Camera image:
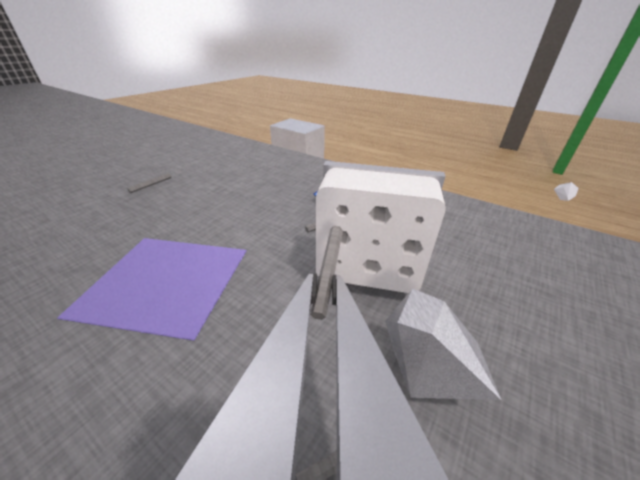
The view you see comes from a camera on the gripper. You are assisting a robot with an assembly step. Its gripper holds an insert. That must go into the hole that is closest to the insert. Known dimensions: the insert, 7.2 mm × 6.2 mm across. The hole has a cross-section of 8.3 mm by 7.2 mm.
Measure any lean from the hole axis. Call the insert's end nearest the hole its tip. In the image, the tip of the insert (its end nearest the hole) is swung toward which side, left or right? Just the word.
left
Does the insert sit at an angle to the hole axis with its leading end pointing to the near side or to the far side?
near side
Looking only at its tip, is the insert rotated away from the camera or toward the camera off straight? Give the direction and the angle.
Toward the camera, 10°
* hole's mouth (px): (342, 210)
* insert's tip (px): (336, 229)
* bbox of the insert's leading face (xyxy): [330, 225, 342, 234]
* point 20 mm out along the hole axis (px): (337, 229)
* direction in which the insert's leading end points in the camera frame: [0.19, -0.73, 0.66]
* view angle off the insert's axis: 46 degrees
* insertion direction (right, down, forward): [0.21, -0.59, 0.78]
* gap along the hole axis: 21 mm
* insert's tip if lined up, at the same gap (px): (336, 229)
